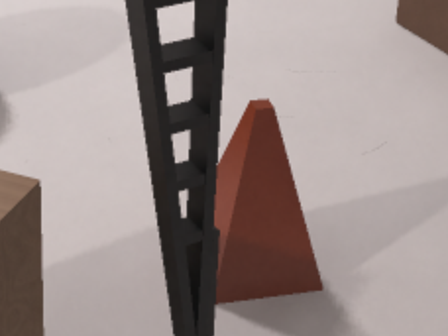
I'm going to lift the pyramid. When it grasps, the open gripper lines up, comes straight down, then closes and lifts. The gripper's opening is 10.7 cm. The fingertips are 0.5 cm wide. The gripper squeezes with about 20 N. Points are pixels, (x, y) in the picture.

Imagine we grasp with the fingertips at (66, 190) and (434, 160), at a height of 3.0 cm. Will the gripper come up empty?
No.
